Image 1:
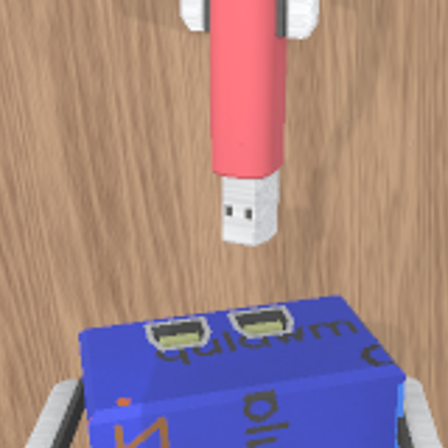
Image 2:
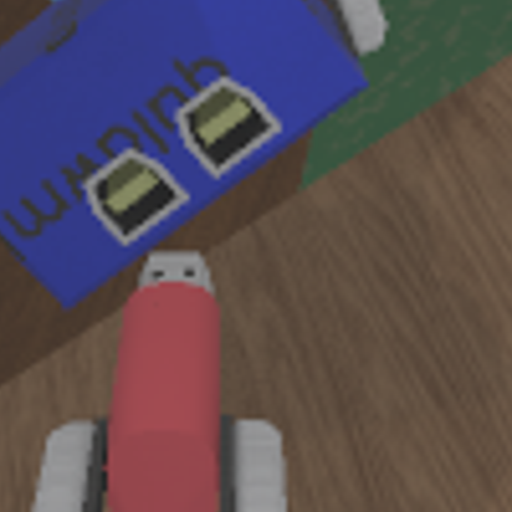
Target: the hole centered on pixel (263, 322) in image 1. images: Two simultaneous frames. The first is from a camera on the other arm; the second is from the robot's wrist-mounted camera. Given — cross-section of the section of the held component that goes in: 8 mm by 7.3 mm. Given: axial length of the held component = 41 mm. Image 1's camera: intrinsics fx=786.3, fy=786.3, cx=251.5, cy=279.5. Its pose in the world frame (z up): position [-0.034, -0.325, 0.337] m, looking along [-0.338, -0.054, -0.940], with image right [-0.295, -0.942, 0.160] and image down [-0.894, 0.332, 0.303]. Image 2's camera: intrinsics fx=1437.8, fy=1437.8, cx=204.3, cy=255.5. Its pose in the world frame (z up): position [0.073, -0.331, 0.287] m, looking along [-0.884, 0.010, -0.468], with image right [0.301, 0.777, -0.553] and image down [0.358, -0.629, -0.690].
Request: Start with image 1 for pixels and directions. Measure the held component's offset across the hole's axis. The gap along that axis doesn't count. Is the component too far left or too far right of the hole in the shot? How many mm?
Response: Left, 2 mm
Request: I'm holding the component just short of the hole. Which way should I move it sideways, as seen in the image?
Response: Right.
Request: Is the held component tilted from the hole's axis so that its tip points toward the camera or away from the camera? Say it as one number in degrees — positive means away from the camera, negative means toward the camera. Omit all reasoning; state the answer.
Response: 1
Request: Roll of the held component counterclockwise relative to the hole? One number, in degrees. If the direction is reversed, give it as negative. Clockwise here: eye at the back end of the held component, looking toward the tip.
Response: -37
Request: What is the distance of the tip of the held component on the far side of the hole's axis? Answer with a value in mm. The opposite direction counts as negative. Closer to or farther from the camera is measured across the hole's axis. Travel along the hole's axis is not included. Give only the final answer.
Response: 7
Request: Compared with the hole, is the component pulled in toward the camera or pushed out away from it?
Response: Pushed out
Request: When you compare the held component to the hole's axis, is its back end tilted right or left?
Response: Right
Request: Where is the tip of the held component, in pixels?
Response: (246, 237)
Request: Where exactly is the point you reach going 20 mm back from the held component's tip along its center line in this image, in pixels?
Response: (248, 119)
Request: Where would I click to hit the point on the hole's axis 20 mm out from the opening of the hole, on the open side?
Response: (260, 208)
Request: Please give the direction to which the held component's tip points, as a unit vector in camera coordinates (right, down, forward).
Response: [-0.01, 0.90, 0.43]
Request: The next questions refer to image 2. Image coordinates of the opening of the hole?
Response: (132, 194)
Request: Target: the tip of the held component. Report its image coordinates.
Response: (176, 280)
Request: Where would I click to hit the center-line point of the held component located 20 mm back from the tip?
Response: (170, 367)
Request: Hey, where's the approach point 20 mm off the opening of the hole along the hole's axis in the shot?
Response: (128, 265)
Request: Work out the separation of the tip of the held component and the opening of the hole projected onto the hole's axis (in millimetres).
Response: 12 mm
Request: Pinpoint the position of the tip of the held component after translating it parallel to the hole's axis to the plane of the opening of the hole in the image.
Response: (175, 236)
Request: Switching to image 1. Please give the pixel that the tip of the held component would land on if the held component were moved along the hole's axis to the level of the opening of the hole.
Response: (248, 303)
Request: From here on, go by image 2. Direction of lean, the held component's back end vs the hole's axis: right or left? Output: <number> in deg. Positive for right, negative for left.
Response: -2
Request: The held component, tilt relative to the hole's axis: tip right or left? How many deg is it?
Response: Right, 2°
